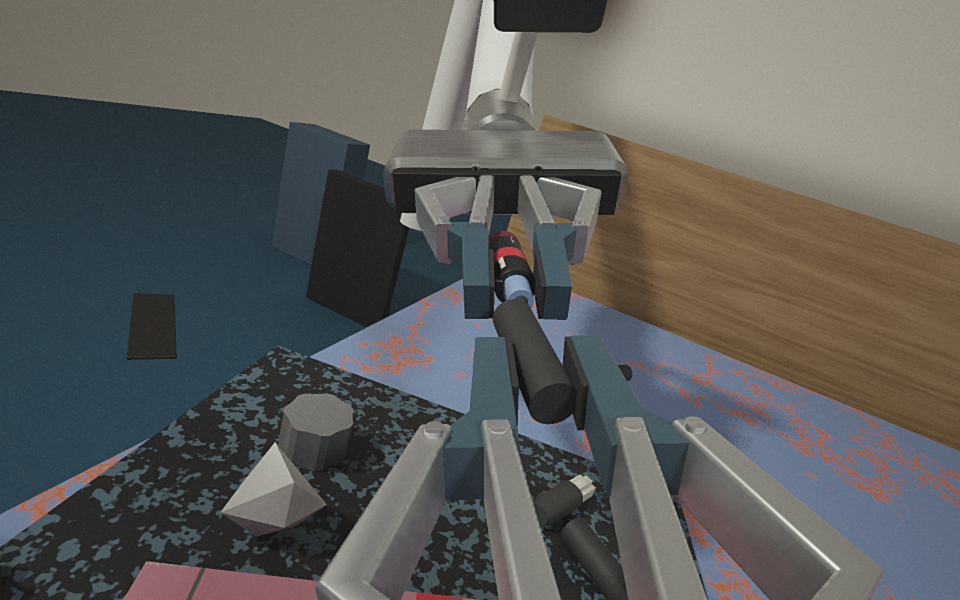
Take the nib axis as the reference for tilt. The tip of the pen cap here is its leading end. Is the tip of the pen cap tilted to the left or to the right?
The tip is tilted to the left.
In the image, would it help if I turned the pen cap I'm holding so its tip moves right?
Yes
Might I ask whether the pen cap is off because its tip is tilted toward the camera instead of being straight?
Yes
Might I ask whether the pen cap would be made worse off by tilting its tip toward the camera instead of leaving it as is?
Yes
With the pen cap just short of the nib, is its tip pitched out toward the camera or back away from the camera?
Out toward the camera
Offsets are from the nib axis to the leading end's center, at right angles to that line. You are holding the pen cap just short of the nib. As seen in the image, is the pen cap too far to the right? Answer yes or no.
No
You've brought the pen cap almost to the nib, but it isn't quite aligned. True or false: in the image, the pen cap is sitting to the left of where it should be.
True
